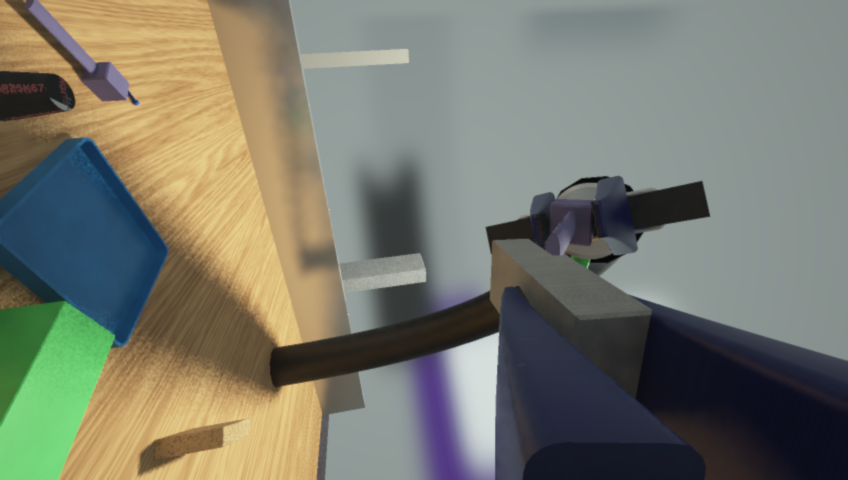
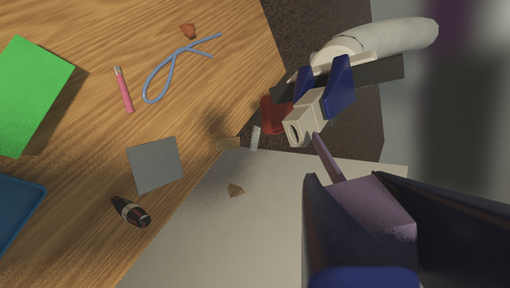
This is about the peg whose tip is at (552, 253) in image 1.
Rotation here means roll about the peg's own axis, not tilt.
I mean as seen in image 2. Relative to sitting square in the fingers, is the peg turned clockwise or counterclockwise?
counterclockwise
